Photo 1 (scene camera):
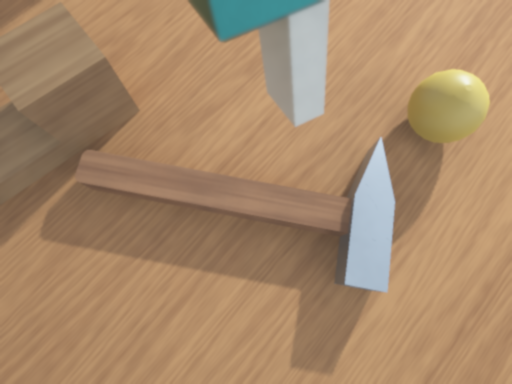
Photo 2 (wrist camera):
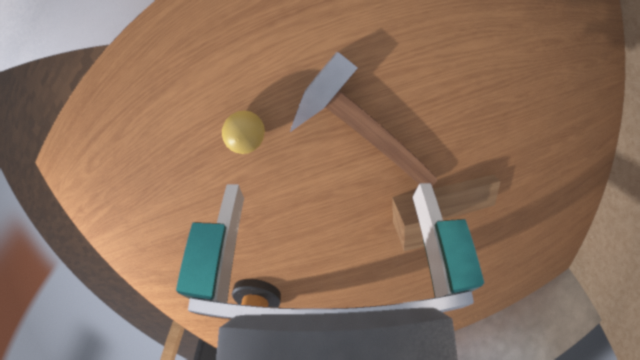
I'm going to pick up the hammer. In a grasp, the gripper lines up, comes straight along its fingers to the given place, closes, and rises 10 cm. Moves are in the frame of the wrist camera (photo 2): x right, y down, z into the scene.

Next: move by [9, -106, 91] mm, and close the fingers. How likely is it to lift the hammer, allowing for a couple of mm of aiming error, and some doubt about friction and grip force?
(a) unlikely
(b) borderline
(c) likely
c

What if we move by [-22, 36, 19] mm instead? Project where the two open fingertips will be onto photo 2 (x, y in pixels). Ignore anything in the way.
[221, 246] and [367, 248]

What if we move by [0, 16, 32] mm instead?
[258, 213] and [396, 211]

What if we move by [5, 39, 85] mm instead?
[279, 231] and [382, 229]

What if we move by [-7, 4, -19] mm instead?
[213, 201] and [418, 200]

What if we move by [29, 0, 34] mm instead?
[302, 188] and [434, 187]

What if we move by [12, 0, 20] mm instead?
[271, 189] and [421, 188]

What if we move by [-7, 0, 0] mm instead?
[229, 190] and [404, 190]
